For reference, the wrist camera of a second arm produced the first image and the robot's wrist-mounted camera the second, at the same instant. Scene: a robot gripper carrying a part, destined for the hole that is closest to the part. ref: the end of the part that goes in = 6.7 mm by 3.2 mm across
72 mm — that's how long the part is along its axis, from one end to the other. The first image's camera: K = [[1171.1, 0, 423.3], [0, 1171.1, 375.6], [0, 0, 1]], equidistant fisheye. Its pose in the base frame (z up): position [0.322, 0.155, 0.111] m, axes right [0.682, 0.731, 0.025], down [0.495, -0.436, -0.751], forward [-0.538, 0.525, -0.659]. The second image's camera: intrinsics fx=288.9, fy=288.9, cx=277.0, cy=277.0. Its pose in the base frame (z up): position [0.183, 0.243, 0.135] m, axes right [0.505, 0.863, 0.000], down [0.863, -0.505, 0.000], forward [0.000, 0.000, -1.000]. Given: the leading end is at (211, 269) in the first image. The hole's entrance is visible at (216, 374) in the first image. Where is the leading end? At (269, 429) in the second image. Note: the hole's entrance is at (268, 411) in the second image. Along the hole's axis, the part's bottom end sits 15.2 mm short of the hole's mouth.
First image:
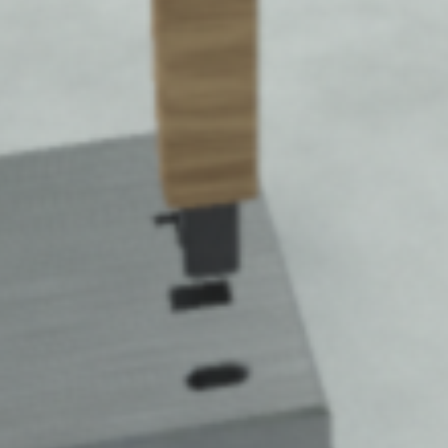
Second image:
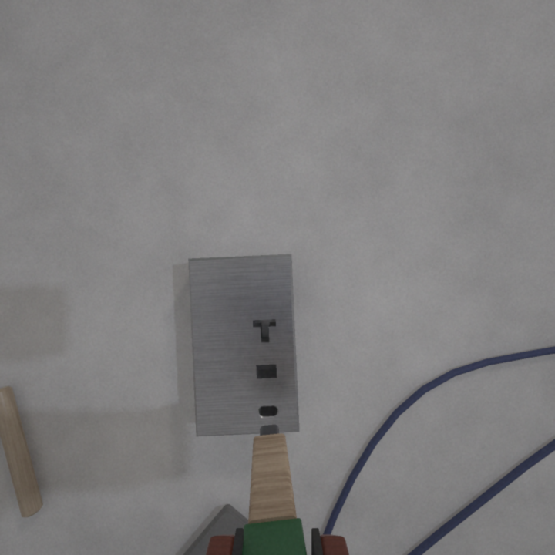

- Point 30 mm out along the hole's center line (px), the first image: (193, 164)
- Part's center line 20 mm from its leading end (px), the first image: (206, 115)
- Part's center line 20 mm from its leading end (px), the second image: (270, 465)
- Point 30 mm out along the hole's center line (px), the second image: (265, 457)
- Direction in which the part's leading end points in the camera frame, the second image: [-0.05, 0.00, 1.00]
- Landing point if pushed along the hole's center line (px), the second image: (270, 409)
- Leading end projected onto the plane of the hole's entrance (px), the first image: (222, 369)

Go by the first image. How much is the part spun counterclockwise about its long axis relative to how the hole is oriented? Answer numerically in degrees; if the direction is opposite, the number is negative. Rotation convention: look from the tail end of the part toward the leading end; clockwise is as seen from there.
2

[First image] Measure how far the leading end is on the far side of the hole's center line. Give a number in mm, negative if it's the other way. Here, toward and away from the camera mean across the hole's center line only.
0.9

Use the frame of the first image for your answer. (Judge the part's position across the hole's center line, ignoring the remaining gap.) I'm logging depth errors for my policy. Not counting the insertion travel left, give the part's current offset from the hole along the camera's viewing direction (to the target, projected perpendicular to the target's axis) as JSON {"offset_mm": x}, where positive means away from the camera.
{"offset_mm": 0.9}

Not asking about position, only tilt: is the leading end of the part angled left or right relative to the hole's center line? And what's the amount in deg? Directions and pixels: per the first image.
3 degrees left
